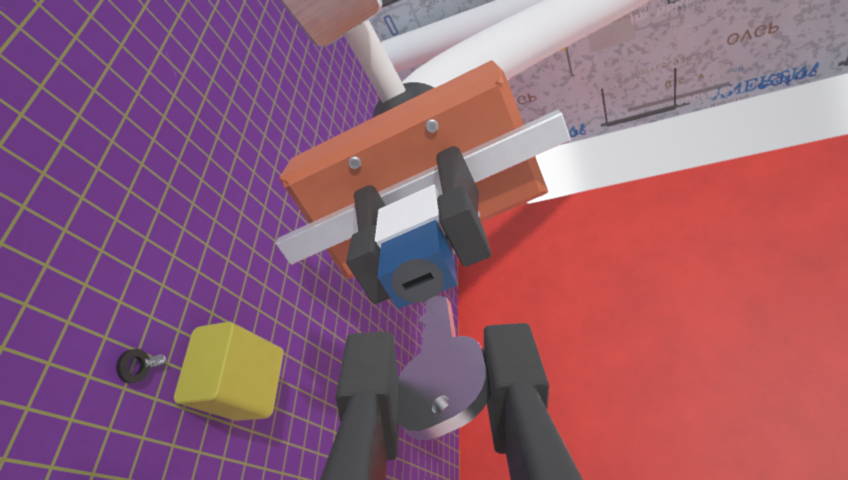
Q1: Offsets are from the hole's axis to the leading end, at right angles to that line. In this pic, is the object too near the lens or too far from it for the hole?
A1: Too near
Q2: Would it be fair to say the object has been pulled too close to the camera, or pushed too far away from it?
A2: pulled
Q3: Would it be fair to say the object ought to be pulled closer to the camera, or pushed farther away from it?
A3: pushed
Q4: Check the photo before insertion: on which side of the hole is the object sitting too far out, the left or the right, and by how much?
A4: The right, 3.9 mm
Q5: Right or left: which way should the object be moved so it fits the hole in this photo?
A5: left
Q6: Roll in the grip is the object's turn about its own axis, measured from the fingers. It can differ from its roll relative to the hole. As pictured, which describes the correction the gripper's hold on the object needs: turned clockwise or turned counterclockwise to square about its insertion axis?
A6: It needs to be turned clockwise.
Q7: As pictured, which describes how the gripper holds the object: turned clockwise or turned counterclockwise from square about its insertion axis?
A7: It's held turned counterclockwise from square.
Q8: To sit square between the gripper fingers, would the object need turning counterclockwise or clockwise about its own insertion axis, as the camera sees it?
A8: Clockwise
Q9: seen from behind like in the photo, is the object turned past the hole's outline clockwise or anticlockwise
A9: anticlockwise
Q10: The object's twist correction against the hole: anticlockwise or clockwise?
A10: The twist correction is clockwise.
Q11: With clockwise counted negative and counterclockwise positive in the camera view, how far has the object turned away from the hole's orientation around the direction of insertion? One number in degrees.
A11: +6°
